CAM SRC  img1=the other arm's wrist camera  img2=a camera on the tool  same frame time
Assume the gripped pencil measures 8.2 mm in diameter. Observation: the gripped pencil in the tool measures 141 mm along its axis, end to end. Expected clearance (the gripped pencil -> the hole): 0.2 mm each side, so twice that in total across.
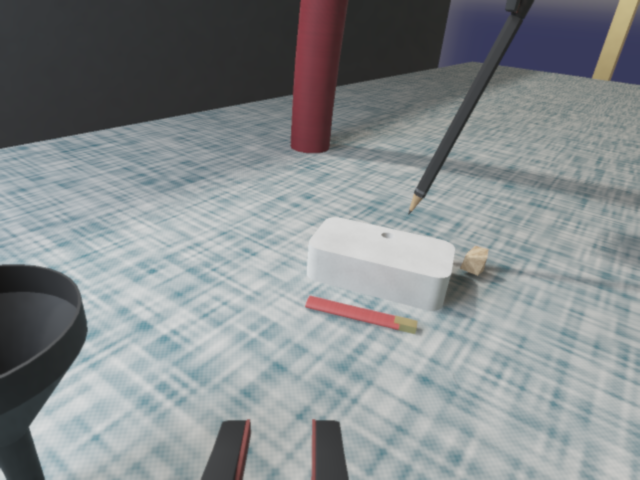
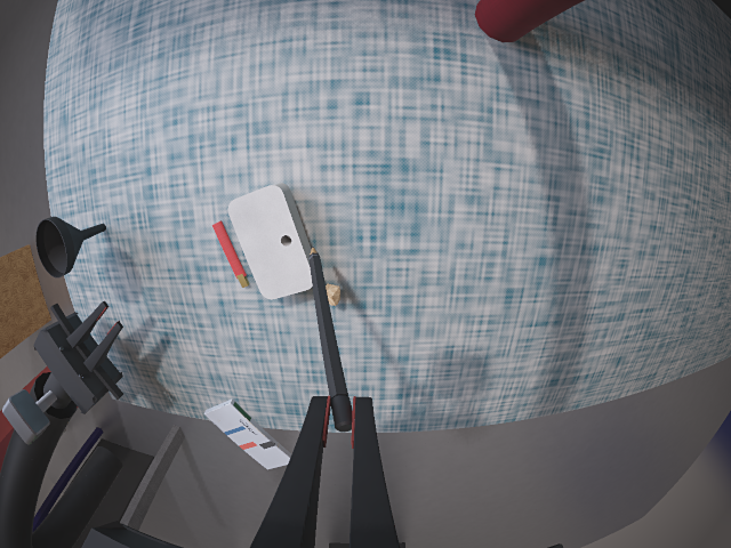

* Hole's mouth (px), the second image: (286, 240)
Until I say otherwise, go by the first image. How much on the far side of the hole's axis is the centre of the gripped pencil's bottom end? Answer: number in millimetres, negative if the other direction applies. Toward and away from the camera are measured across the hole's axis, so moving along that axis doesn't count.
19
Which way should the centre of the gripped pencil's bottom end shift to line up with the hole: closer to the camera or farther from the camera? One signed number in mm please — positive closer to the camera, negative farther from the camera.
19
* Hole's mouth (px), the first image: (387, 235)
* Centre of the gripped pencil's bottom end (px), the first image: (408, 214)
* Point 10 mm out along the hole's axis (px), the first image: (390, 221)
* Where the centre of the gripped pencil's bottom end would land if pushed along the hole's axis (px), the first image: (406, 225)
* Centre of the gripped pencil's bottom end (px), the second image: (312, 246)
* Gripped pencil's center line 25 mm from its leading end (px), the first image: (426, 181)
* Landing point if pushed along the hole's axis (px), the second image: (314, 243)
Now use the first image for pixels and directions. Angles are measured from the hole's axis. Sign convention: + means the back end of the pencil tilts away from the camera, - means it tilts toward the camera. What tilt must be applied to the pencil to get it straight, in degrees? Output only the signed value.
-7
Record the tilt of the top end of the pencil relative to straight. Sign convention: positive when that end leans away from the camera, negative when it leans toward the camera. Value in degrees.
7°
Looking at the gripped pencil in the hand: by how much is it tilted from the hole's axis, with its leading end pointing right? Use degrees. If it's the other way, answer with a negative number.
-17
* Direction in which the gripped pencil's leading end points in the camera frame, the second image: [-0.21, -0.55, 0.80]
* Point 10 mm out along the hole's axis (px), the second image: (282, 244)
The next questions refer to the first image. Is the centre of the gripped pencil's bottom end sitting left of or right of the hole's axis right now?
Right
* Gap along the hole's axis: 8 mm
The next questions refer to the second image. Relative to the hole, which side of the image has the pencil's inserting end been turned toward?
Left
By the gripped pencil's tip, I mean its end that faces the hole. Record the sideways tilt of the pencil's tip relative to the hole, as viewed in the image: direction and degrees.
Left, 12°
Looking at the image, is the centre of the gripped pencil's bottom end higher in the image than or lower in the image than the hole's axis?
Lower
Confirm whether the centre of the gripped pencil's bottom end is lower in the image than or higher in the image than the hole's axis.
Lower
